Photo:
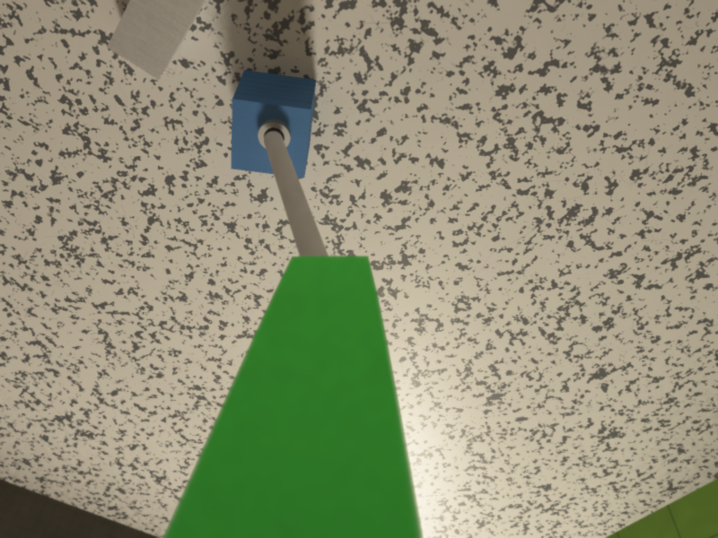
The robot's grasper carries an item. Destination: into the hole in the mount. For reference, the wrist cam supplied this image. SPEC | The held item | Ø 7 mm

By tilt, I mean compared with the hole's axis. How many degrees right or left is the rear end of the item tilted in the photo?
11° right.
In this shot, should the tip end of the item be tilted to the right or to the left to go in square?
It should be tilted to the right.
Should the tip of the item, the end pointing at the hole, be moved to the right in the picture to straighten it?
Yes
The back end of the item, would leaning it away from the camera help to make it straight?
Yes
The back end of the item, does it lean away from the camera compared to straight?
No
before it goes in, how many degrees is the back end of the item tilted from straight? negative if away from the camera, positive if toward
+12°
